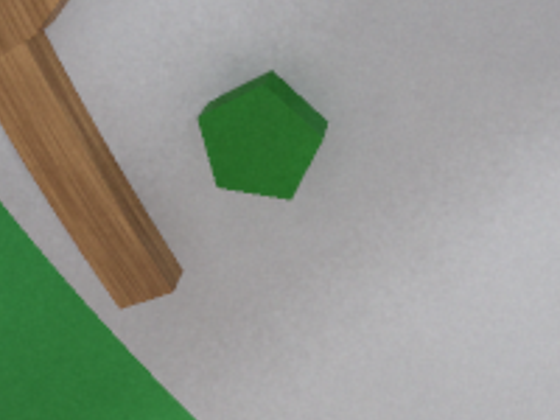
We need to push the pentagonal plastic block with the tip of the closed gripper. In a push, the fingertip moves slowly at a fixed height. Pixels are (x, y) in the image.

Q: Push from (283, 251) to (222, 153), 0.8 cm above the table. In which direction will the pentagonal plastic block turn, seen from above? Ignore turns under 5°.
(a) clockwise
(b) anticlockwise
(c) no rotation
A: a
